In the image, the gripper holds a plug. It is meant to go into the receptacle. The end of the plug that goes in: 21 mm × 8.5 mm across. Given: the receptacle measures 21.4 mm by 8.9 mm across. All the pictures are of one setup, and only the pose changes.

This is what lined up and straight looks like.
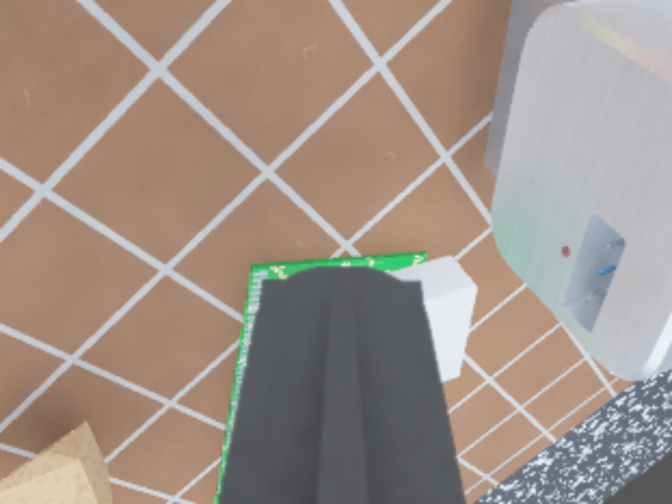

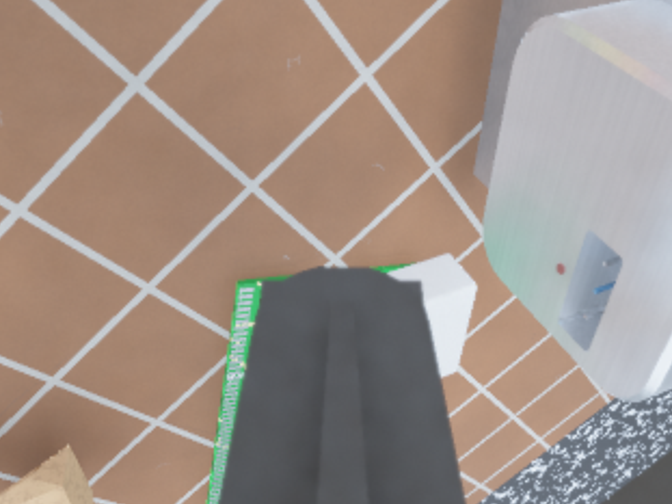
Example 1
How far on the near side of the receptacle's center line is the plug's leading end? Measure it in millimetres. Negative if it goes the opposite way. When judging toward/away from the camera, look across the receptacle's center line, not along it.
-4
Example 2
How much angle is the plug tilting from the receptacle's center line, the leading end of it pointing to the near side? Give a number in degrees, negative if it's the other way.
-1
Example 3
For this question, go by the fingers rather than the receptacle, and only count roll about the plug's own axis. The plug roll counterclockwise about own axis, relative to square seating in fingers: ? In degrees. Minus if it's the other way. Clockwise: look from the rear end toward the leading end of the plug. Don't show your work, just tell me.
-2
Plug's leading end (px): (453,314)
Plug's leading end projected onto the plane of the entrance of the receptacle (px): (568,277)
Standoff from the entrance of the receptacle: 23 mm

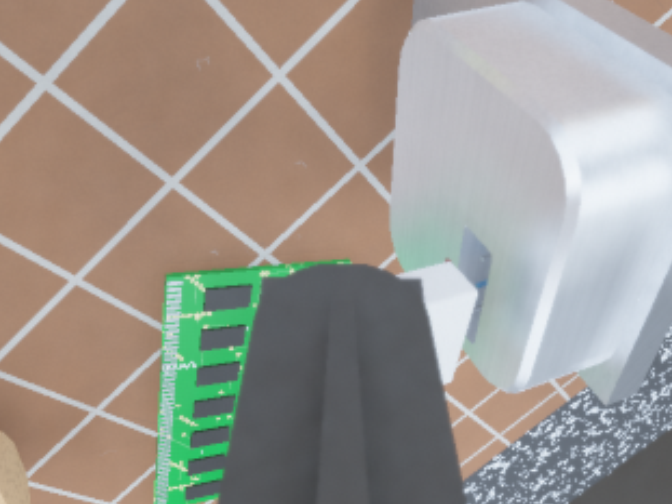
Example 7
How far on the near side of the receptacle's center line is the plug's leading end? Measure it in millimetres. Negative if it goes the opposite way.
4
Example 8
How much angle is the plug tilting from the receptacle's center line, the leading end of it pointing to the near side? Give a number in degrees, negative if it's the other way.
-6
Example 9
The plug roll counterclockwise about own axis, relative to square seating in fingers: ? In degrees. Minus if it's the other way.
0
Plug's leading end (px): (451,324)
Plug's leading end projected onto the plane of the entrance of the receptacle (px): (488,312)
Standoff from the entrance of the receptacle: 7 mm

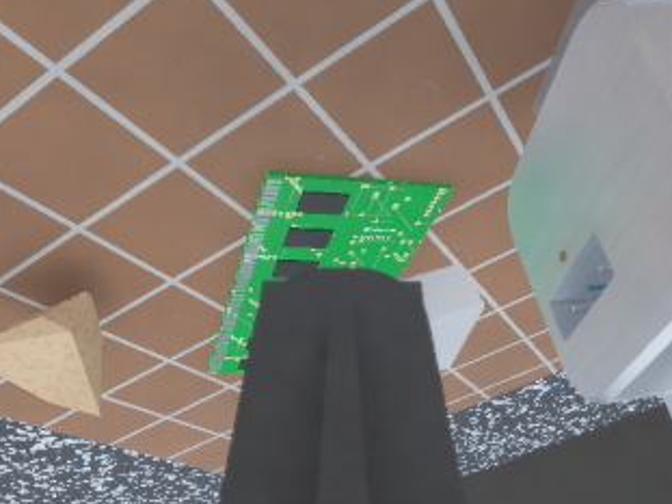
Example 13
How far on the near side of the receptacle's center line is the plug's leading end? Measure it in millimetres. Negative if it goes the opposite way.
1
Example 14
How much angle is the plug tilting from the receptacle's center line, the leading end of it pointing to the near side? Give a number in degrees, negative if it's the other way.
-7
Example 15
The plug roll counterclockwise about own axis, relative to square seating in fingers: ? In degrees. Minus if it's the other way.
-16
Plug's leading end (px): (455,318)
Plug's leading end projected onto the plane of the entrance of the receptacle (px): (582,301)
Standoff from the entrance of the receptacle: 23 mm

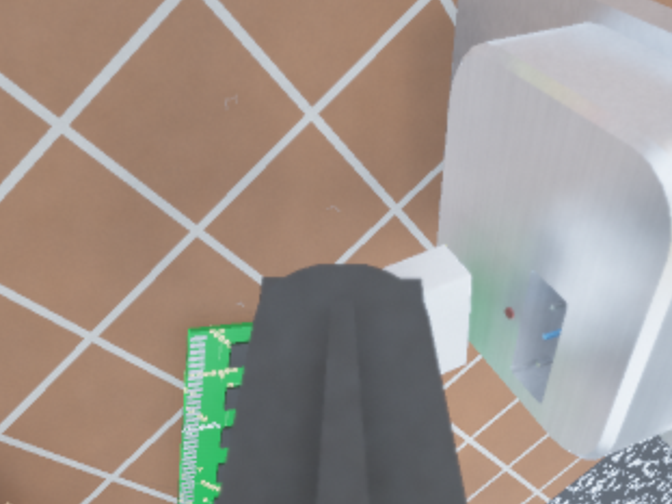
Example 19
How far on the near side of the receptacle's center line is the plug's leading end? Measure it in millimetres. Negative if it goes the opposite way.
-7
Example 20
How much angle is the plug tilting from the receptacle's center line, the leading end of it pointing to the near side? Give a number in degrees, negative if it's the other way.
5
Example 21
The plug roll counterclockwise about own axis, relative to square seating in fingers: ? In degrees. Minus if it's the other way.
0
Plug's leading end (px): (456,306)
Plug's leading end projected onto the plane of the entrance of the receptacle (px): (496,294)
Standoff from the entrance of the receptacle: 8 mm

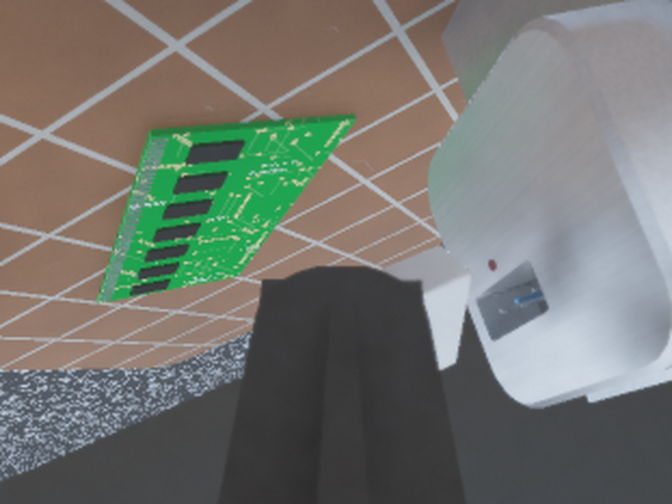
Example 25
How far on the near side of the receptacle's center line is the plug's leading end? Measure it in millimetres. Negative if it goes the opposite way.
0
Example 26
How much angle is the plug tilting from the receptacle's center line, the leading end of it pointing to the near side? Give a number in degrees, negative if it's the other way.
-5
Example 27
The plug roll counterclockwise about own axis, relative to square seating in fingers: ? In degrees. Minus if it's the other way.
0
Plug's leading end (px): (448,306)
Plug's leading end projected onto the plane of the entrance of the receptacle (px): (503,289)
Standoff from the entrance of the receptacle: 11 mm

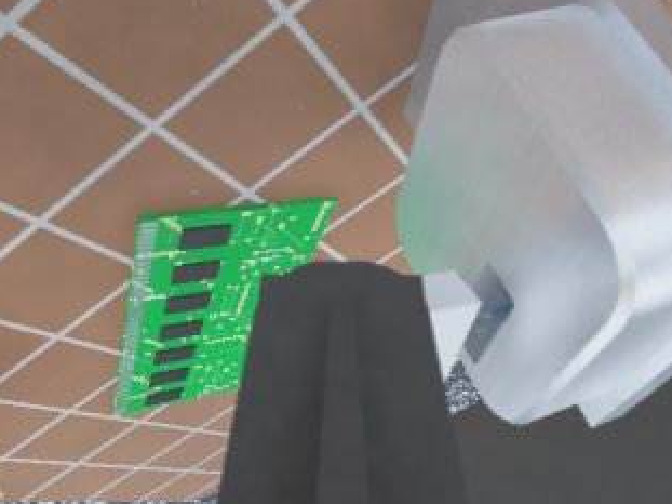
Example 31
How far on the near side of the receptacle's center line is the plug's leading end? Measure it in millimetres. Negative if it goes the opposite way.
-2
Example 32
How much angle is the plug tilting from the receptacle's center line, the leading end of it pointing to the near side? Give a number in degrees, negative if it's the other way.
-11
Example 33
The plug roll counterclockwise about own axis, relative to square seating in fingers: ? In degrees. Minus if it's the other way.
-4
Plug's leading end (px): (447,331)
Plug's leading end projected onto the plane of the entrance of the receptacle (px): (477,321)
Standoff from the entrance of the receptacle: 6 mm

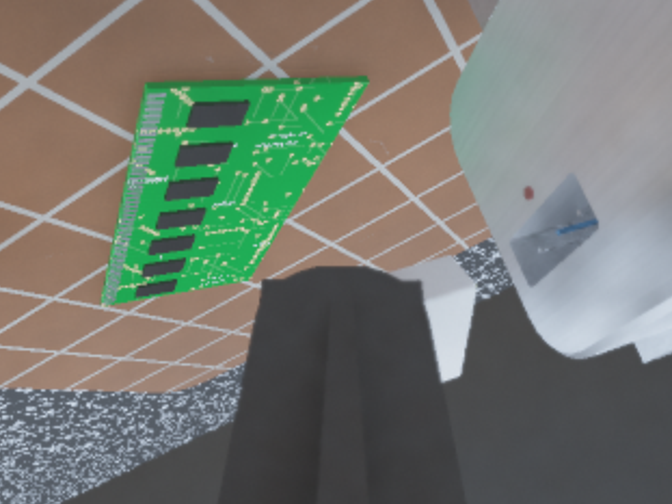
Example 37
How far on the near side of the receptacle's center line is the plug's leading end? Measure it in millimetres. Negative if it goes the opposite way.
-14
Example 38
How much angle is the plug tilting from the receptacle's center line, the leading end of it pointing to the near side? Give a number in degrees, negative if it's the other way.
1
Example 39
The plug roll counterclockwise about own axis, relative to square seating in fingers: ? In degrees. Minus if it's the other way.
0
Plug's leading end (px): (456,317)
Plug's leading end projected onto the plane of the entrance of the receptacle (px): (516,298)
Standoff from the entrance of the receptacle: 12 mm
